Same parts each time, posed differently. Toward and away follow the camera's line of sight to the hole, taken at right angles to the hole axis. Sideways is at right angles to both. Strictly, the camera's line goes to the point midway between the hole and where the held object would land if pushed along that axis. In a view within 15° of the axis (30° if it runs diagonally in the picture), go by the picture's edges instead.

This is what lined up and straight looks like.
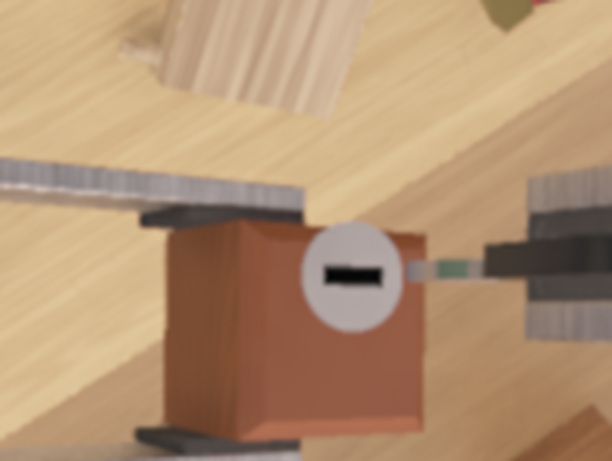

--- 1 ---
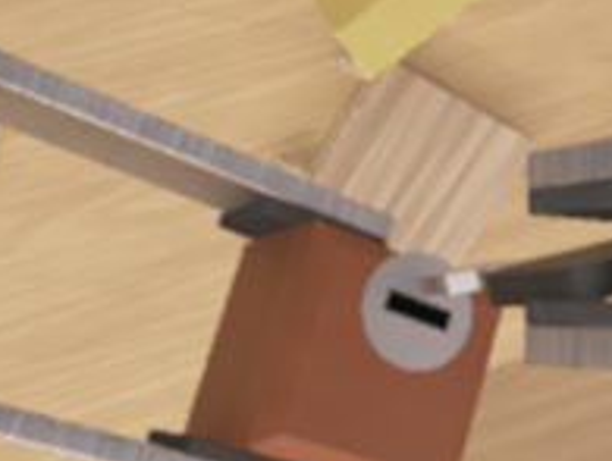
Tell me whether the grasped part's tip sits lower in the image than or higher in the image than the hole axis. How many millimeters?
3 mm higher
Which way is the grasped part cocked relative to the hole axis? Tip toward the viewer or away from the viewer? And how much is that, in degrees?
2° toward
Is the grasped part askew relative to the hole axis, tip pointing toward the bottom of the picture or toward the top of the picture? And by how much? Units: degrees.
2° up

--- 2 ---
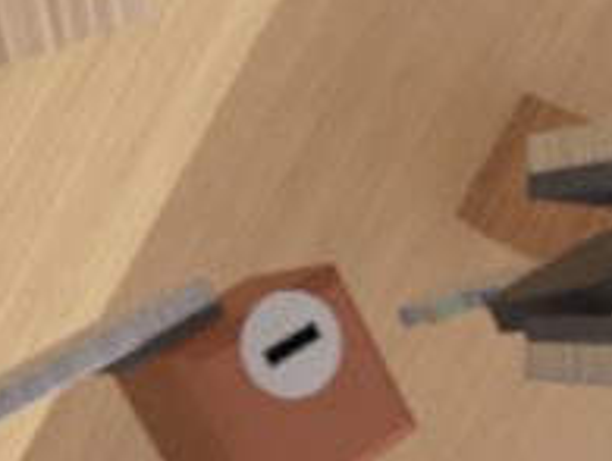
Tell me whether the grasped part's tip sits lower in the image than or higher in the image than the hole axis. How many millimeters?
3 mm higher
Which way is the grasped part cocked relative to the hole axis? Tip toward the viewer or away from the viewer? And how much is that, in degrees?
2° toward
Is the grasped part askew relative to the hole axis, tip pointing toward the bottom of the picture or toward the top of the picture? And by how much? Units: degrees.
3° down

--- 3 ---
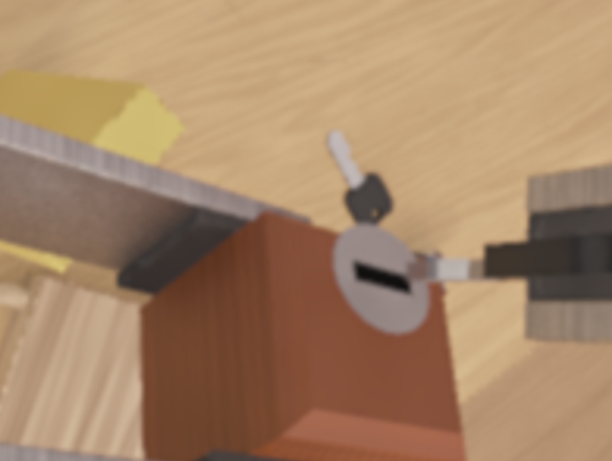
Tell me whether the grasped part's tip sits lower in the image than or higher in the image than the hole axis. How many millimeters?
2 mm lower
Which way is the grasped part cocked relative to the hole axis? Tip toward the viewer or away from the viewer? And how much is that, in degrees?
23° away
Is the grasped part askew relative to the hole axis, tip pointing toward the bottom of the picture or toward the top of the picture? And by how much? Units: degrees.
14° up

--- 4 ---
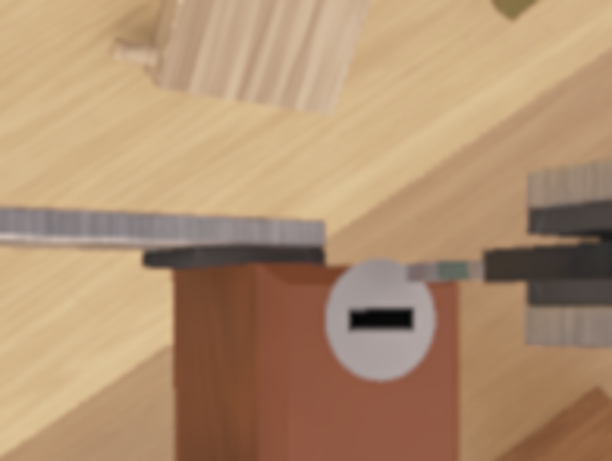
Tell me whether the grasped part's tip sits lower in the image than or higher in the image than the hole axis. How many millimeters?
5 mm higher
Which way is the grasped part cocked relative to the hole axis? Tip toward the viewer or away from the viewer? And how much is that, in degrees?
0°
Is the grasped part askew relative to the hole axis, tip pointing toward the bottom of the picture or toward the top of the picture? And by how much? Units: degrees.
0°

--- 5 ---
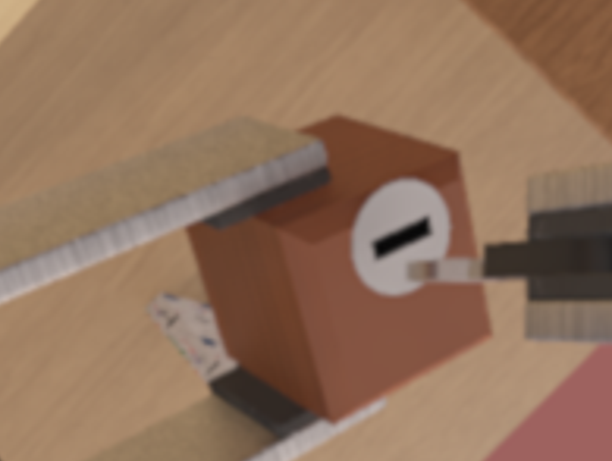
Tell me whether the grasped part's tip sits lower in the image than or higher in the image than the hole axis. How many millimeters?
3 mm lower
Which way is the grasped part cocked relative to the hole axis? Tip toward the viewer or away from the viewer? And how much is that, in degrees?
12° away
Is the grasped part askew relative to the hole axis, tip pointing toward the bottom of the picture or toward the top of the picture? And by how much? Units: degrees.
13° down

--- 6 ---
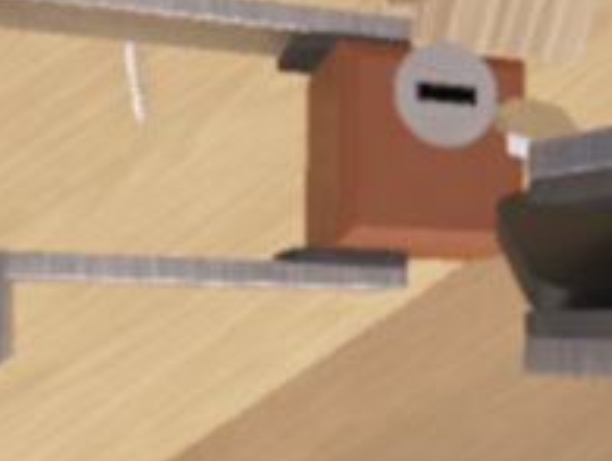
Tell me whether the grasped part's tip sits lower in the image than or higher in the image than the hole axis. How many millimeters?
6 mm lower
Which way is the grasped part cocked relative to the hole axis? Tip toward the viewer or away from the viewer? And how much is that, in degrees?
20° away
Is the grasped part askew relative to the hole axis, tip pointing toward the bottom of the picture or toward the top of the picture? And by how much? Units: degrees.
25° up

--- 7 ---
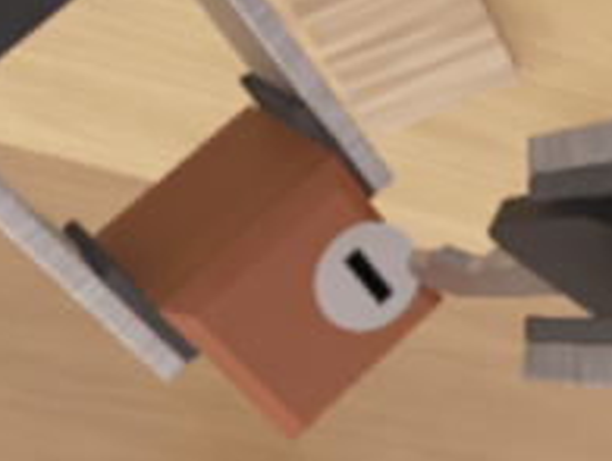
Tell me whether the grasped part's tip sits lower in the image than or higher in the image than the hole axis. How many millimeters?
4 mm higher
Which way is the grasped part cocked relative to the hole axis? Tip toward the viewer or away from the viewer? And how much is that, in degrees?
10° away
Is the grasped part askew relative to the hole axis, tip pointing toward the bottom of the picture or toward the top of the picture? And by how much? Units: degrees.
18° down
